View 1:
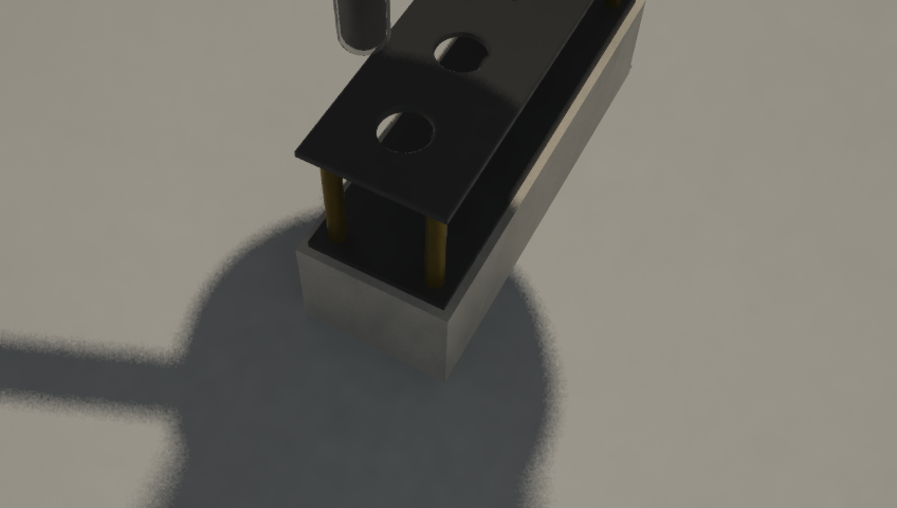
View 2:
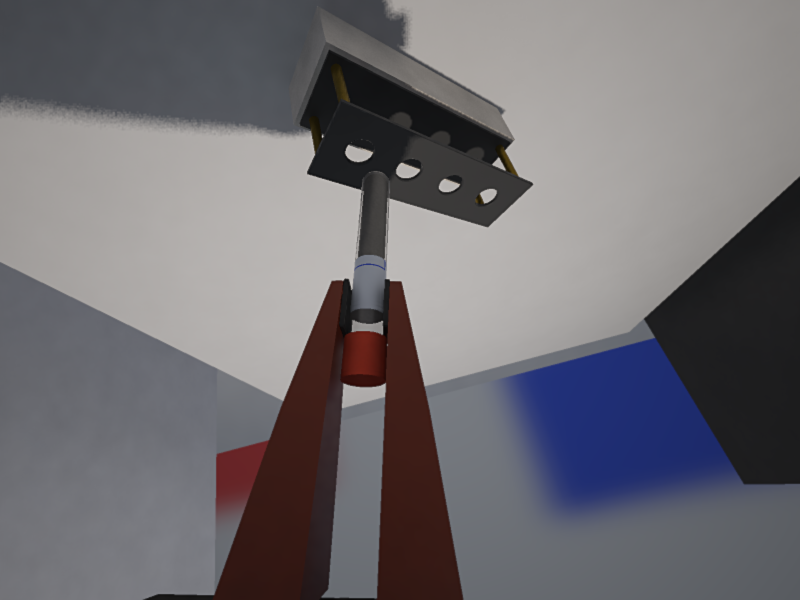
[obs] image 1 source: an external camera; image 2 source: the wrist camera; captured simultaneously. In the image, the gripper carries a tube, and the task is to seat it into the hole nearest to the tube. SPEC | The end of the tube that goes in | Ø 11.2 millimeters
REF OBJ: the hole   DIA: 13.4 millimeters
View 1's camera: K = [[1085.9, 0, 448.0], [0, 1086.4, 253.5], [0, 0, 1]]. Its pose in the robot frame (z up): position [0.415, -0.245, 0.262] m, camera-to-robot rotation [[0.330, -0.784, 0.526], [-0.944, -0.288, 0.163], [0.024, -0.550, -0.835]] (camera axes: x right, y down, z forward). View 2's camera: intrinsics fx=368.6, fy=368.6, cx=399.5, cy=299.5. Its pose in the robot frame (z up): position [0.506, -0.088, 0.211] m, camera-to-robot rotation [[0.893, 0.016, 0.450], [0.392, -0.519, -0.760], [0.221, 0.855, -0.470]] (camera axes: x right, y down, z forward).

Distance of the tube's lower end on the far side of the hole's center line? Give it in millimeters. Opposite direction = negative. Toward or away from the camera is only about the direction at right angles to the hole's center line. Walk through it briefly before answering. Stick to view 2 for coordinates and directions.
View 2: tip at (376, 180), hole at (360, 152)
View 1: tip at (363, 34), hole at (405, 128)
Let g be the gap along the axis, d the offset away from view 2's camera, and s the offset to the right in view 2
s ≈ 3.6 mm
In view 2 it looks 11.5 mm out along the axis: 0.64 g + 0.77 d - 0.01 s = 11.5
In view 1 it looks -8.3 mm across the axis (right is positive): 0.98 d - 0.17 s = -8.3
Solving: g = 27.5 mm, d = -7.8 mm
Answer: -7.8

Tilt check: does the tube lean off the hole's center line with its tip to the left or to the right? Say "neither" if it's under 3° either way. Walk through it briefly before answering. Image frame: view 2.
Tip at (376, 180)
50 mm back along its center line: (369, 287)
If it were straight, that would be at (404, 284)
The difference has a component of 34.8 px to the left
At about 2.96 px/mm, that's 34.8 / 2.96 = 11.8 mm
Its rear end leans asin(11.8 / 50) = 14° that way, so its tip points to the right
Answer: Right

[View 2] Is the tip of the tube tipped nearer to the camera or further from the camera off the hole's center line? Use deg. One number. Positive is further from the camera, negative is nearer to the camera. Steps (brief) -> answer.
If it were straight, the tube would be seen about 44° from end-on
It's seen about 43° from end-on
Its rear end leans 44 - 43 = 1° nearer to the camera, so its tip points further from the camera
Answer: 1
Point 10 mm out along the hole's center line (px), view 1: (404, 99)
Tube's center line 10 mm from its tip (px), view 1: (362, 7)
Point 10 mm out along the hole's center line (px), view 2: (364, 168)
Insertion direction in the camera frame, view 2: [-0.22, -0.85, 0.47]
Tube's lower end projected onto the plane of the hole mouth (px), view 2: (364, 136)
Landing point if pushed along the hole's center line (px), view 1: (368, 121)
